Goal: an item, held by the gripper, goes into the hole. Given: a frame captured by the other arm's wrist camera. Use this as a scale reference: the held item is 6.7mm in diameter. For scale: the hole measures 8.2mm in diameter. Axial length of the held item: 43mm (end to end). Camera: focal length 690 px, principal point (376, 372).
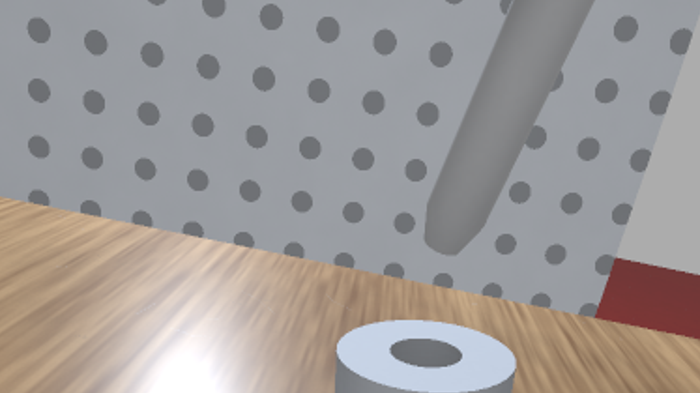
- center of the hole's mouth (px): (425, 352)
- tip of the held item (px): (441, 244)
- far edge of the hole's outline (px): (427, 338)
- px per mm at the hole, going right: 8.9
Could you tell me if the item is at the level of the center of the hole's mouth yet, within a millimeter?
no
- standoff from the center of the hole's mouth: 11.4 mm
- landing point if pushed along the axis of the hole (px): (432, 339)
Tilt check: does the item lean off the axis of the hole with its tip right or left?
left
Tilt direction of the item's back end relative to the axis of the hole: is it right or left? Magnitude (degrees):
right, 17 deg
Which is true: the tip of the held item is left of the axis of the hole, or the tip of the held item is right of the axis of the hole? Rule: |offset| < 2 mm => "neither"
neither
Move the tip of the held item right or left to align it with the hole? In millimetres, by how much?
left, 0.6 mm
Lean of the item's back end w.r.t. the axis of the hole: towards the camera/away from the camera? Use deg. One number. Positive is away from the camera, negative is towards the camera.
-12
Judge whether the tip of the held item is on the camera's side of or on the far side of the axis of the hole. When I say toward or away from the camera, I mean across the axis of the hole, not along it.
far side
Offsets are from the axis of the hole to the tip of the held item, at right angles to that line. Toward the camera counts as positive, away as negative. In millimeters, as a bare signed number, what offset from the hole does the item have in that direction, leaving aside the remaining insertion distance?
-3.9
